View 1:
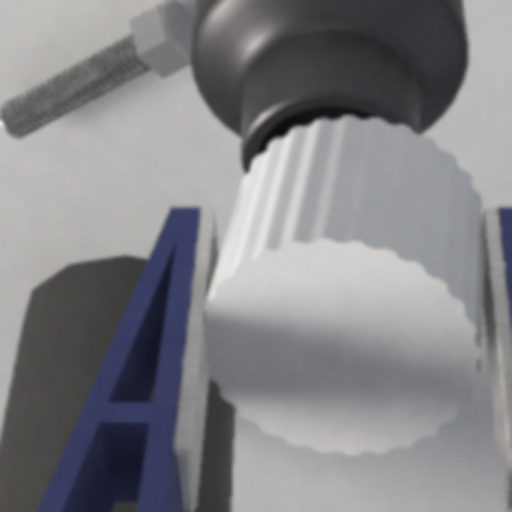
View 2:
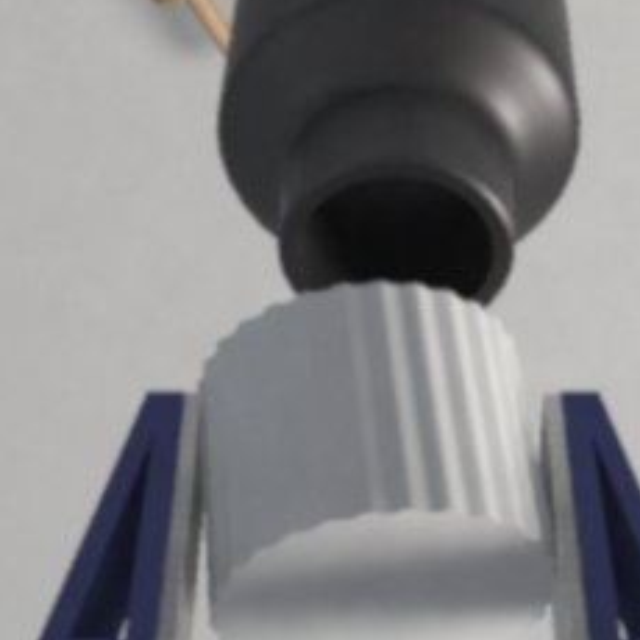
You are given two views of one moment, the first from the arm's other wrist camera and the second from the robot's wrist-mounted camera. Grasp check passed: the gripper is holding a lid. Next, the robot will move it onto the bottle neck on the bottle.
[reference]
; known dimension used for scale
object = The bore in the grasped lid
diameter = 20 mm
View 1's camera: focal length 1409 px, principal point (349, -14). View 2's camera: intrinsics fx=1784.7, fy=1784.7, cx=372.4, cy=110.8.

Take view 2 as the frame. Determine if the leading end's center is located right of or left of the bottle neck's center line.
Left
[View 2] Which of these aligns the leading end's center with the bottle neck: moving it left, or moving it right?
Right
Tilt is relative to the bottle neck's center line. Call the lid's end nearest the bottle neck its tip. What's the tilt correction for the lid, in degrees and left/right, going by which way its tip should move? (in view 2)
8° right
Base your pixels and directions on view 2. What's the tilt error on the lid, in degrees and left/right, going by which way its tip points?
8° left
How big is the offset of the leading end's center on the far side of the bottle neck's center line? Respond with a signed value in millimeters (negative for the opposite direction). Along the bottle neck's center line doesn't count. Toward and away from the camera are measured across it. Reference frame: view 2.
3.1
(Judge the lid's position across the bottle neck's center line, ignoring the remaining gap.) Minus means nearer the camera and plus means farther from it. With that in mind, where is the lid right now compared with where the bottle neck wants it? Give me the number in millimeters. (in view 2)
+3.1 mm
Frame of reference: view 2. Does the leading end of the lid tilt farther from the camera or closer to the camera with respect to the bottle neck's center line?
Closer
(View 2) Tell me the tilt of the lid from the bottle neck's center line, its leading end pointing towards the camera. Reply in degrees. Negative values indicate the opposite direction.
11
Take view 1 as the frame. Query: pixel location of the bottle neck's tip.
(331, 160)
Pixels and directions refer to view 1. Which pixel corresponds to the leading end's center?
(360, 221)
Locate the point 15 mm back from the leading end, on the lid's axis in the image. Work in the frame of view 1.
(343, 325)
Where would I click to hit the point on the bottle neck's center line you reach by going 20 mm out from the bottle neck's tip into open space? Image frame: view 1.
(334, 314)
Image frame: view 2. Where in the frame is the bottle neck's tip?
(396, 253)
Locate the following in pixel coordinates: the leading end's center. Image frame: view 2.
(358, 381)
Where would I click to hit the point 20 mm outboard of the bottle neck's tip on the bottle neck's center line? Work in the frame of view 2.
(392, 438)
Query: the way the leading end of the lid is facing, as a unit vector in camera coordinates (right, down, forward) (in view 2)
[-0.11, -0.72, 0.68]
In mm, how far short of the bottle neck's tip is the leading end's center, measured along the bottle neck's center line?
11.2 mm
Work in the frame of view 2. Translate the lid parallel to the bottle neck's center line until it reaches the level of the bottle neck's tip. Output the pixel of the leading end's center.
(362, 282)
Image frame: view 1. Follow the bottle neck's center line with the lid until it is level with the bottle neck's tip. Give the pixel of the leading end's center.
(357, 138)
